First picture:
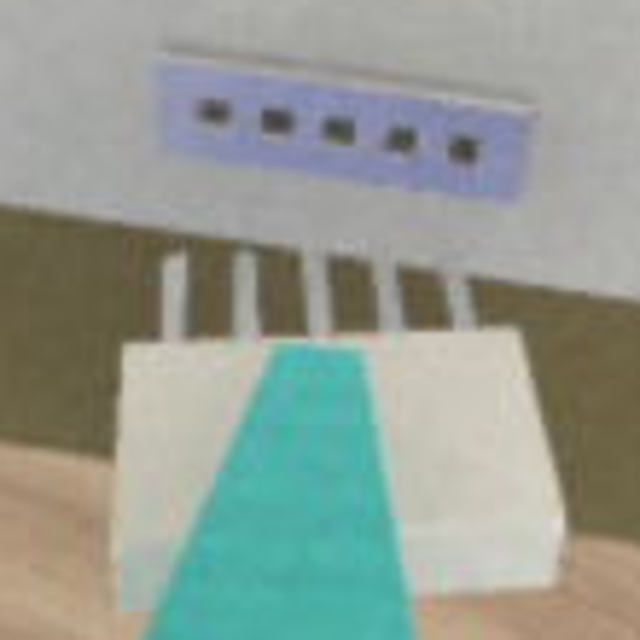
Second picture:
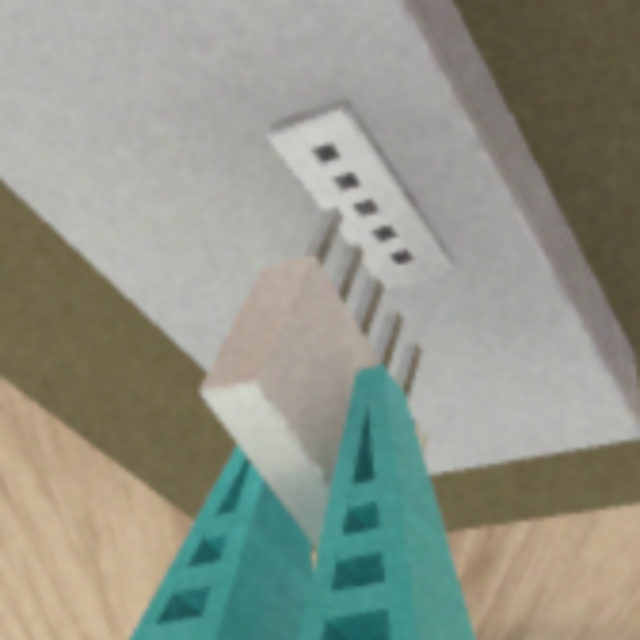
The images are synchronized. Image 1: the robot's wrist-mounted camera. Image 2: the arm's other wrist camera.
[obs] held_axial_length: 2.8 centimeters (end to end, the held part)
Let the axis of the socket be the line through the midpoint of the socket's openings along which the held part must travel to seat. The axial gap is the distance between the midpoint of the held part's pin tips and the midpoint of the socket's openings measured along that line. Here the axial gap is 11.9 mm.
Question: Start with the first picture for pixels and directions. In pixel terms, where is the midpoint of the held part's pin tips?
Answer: (312, 257)
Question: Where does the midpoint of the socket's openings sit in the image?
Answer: (338, 133)
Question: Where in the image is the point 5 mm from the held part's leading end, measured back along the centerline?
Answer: (317, 303)
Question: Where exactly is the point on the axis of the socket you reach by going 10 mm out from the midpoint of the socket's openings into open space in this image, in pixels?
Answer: (317, 218)
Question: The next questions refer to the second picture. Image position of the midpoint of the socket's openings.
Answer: (366, 210)
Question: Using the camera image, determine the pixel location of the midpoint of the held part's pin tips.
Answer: (375, 283)
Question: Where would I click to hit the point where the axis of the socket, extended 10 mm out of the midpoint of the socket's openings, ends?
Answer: (359, 275)
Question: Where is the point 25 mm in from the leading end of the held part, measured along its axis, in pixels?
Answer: (310, 464)
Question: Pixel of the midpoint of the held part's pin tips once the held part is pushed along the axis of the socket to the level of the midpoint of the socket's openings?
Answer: (382, 204)
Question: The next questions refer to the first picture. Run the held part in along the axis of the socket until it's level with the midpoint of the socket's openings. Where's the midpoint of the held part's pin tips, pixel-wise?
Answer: (338, 155)
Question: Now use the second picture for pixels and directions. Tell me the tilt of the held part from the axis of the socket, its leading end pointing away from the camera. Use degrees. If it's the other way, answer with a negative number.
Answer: 9
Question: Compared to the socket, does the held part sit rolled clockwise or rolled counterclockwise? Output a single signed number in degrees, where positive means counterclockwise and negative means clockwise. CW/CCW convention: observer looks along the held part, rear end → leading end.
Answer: 2
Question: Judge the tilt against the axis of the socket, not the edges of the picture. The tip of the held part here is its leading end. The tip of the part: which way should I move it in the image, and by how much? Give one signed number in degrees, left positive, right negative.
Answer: 11°
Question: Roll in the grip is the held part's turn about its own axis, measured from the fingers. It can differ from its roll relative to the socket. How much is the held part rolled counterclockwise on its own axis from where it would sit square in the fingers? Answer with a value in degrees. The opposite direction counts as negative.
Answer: 1
